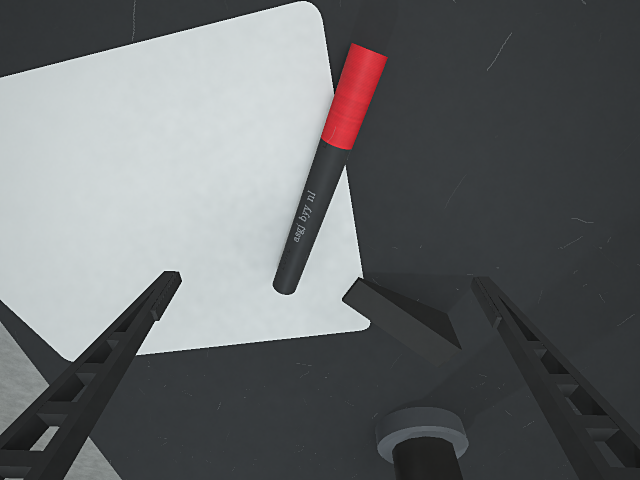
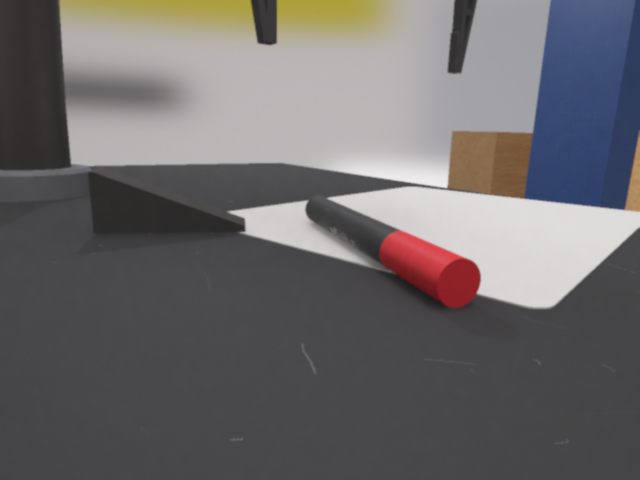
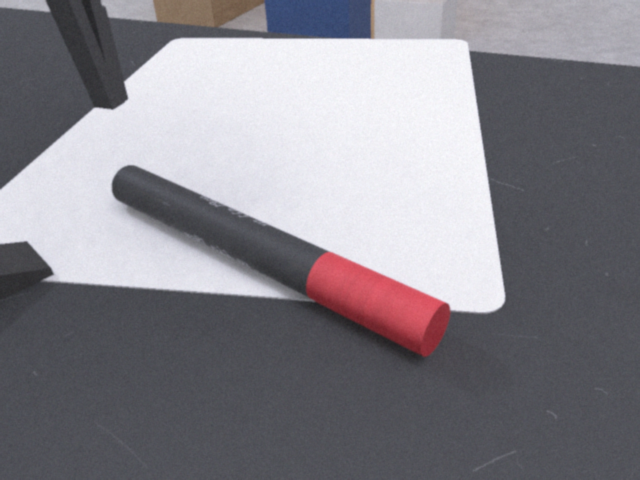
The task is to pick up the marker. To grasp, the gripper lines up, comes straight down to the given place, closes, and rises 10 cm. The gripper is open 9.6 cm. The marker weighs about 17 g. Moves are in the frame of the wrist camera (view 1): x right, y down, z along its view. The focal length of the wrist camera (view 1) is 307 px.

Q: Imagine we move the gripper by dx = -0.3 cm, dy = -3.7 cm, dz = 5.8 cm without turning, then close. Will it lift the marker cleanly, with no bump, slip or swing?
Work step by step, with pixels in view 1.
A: Open fingertips: (225, 192) and (409, 195)
Their height above the table: 1.3 cm
Way in: clear.
The fingers overlap it by 0.3 cm from their tips.
They meet a corner or a slope.
That's too steep for friction to hold.
Answer: No
